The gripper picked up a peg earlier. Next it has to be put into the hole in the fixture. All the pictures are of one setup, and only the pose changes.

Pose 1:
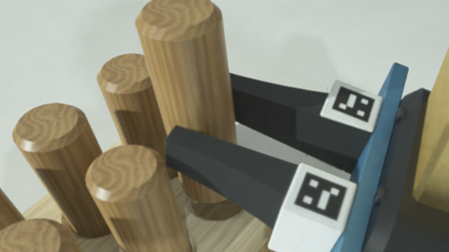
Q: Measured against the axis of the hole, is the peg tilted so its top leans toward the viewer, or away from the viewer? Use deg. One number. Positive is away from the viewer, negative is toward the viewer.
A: 1.2
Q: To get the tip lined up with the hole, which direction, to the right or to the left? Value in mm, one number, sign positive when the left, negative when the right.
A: -1
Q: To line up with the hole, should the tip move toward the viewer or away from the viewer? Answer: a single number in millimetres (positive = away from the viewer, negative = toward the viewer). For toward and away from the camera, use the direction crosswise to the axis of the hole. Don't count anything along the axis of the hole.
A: 4
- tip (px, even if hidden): (212, 184)
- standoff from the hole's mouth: 12 mm

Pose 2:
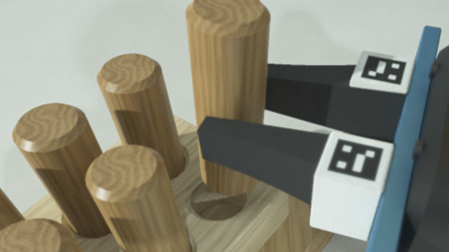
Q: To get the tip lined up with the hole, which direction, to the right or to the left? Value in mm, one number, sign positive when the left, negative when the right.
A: 6
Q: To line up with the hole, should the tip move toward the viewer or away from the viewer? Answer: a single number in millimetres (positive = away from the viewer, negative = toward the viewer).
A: 2
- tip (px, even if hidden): (230, 176)
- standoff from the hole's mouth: 11 mm

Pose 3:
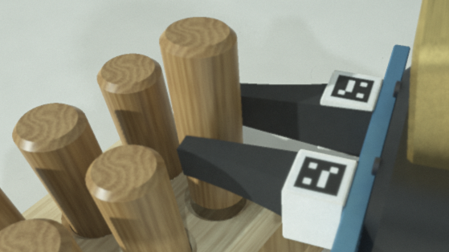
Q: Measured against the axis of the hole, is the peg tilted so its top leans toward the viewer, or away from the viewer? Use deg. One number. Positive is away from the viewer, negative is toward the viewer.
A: 3.7
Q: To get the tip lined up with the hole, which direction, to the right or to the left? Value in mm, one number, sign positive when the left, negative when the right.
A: 0
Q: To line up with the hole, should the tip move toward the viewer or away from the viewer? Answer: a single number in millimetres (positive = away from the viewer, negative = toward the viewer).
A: 0
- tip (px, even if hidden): (218, 192)
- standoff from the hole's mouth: 2 mm

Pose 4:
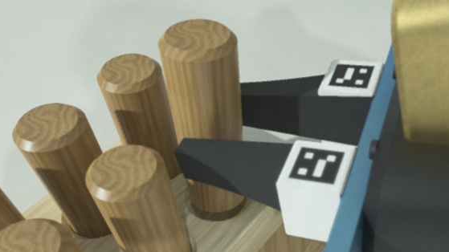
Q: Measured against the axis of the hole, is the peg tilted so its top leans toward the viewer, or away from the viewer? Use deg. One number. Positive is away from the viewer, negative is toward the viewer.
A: 2.9
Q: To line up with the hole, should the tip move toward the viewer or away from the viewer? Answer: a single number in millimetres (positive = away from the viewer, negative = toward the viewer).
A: 2
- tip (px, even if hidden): (217, 194)
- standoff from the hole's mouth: 2 mm

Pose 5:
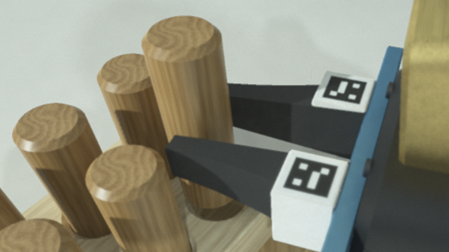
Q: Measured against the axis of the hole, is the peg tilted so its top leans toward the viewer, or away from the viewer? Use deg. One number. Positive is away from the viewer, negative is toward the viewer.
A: 1.0
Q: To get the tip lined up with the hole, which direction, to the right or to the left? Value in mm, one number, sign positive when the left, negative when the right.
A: -2
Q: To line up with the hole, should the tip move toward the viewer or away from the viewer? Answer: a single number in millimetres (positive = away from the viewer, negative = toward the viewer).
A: 0
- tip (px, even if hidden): (212, 190)
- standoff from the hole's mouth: 3 mm

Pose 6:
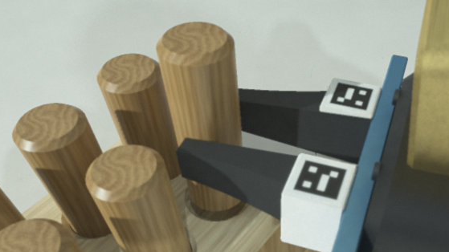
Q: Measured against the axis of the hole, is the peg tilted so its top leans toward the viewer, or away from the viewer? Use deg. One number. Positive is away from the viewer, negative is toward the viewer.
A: 1.8
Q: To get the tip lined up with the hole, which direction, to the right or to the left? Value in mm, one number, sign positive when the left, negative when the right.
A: 0
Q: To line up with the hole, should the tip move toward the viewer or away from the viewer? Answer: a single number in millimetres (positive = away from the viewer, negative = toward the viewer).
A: 0
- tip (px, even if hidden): (218, 193)
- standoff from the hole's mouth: 1 mm
